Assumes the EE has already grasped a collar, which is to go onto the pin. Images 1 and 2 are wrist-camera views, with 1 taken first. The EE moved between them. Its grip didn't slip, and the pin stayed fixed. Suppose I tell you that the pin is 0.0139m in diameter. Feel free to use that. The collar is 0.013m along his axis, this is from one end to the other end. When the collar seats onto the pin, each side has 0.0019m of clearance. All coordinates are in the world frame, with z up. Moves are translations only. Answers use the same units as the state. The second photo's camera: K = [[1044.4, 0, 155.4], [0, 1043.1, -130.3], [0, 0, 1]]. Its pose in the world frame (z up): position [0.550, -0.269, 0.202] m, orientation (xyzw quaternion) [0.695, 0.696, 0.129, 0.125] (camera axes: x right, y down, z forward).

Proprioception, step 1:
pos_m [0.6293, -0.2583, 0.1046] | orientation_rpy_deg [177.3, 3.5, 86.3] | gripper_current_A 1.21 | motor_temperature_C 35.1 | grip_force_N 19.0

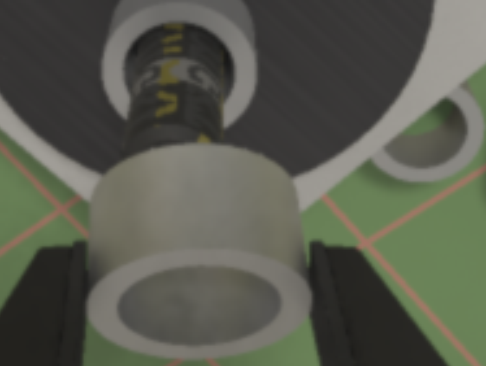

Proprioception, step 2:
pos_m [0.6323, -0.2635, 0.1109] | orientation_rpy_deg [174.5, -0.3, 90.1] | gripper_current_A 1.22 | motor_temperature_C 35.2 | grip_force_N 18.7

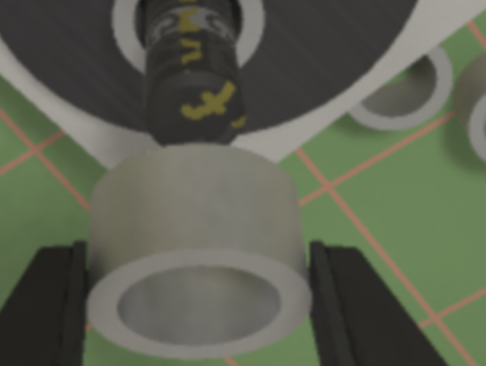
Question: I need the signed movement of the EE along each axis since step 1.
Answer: [0.0030, -0.0052, 0.0063]
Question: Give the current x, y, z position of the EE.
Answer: [0.6323, -0.2635, 0.1109]
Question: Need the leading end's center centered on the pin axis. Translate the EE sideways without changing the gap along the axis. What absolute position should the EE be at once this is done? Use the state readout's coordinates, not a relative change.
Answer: [0.6348, -0.2625, 0.1109]
